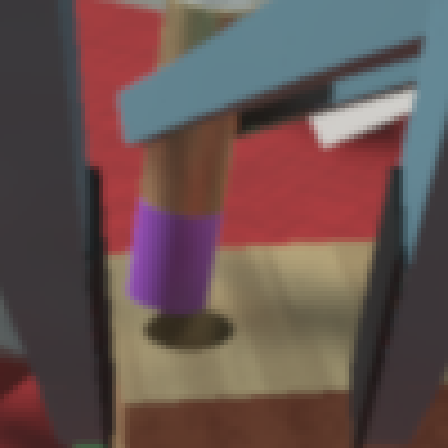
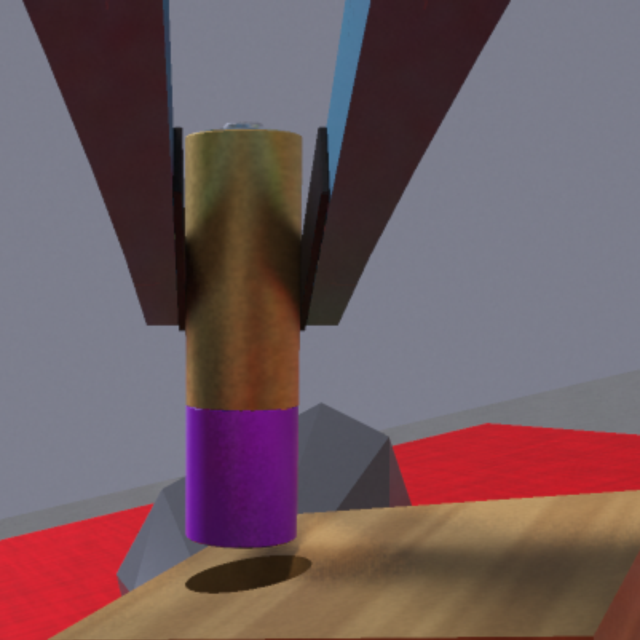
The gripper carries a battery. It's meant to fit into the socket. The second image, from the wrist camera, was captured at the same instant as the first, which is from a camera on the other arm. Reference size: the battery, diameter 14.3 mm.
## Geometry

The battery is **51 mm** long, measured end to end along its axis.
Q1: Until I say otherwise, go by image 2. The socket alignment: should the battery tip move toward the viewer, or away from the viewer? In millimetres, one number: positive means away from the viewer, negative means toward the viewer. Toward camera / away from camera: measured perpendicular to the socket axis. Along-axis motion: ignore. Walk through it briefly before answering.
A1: Image 2: leading end at (241, 537), socket at (248, 573)
Image 1: leading end at (167, 298), socket at (189, 329)
Let g be the gap along the axis, d the offset away from image 2's camera, and s the offset to the right in image 2
s ≈ 0.0 mm
In image 2 it looks 4.7 mm out along the axis: 0.97 g + 0.24 d = 4.7
In image 1 it looks -3.9 mm across the axis (right is positive): -0.59 d + 0.81 s = -3.9
Solving: g = 3.2 mm, d = 6.6 mm
Answer: -6.6
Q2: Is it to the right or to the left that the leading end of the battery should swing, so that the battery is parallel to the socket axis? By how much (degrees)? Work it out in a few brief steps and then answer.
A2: Leading end at (241, 537)
50 mm back along its center line: (243, 135)
If it were straight, that would be at (170, 142)
The difference has a component of 73.5 px to the right
At about 8.23 px/mm, that's 73.5 / 8.23 = 8.9 mm
Its top leans asin(8.9 / 50) = 10° that way, so its leading end points to the left
Answer: 10° right
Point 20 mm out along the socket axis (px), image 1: (189, 220)
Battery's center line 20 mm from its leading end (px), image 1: (184, 186)
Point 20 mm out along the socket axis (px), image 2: (219, 415)
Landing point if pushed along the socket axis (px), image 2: (245, 561)
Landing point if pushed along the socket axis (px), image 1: (167, 315)
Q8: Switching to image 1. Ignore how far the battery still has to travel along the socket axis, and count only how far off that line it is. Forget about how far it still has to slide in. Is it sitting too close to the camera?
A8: No
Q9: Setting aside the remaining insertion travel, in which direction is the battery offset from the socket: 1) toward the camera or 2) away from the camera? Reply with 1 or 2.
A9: 2
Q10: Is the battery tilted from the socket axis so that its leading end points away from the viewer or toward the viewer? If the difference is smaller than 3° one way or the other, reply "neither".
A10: Toward
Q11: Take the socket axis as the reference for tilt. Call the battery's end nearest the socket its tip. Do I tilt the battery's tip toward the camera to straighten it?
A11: No.
